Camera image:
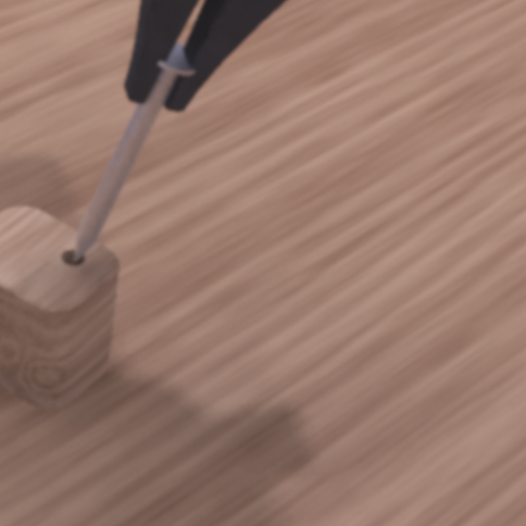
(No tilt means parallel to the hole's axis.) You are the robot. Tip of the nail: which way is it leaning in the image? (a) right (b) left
b
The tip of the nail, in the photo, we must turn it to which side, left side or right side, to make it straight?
right
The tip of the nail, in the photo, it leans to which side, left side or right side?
left
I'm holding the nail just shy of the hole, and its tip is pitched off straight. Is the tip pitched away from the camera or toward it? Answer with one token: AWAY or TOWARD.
TOWARD
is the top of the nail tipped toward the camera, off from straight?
no
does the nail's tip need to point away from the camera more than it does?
yes
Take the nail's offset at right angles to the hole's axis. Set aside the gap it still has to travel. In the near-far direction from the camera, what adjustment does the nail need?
Move it farther from the camera.
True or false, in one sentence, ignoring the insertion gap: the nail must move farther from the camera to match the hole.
True, it must move farther from the camera.
